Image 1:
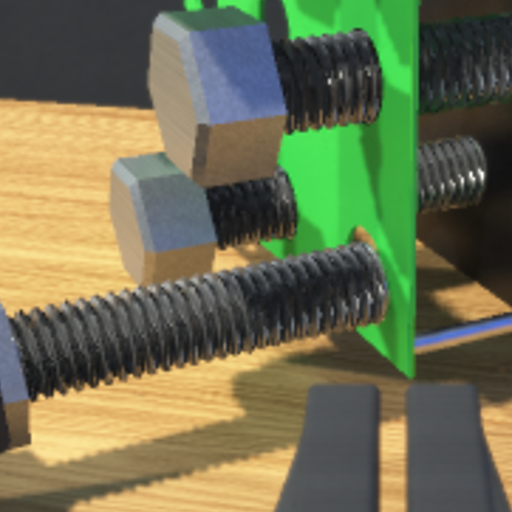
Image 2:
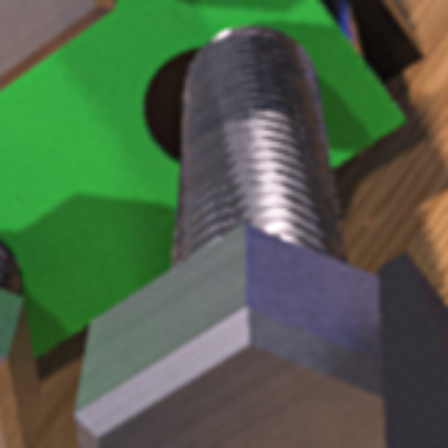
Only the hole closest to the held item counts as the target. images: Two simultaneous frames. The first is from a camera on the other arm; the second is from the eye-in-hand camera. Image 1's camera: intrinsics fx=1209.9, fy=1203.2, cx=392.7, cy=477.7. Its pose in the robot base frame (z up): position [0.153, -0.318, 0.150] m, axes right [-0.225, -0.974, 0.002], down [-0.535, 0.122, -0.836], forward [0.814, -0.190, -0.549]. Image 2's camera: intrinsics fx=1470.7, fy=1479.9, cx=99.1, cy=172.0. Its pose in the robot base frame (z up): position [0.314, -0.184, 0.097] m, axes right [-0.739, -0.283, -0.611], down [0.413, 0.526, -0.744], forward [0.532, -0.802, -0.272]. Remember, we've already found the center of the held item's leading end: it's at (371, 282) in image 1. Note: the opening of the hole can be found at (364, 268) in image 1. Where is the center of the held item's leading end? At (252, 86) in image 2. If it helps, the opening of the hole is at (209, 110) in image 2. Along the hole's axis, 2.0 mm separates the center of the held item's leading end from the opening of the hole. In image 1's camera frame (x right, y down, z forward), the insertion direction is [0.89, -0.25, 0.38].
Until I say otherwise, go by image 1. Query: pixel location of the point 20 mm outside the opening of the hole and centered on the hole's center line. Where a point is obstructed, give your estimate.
(286, 284)
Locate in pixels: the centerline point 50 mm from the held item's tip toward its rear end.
(166, 326)
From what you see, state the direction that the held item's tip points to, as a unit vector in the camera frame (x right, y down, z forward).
[0.88, -0.26, 0.39]
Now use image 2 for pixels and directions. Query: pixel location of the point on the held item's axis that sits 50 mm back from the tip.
(257, 234)
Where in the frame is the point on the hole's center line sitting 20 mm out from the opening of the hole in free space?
(205, 163)
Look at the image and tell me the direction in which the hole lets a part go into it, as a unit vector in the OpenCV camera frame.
[0.09, -0.41, 0.91]
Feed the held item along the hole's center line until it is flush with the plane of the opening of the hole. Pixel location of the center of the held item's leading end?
(252, 81)
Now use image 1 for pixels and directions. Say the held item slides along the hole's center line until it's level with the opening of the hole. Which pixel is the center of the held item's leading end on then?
(379, 280)
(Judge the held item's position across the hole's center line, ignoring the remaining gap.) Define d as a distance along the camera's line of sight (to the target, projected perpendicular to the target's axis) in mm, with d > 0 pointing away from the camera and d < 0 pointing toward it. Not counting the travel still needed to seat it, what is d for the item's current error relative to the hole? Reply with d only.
-7.1
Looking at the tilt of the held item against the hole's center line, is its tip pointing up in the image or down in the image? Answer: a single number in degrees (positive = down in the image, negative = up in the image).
0
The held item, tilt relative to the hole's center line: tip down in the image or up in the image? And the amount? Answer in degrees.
0°
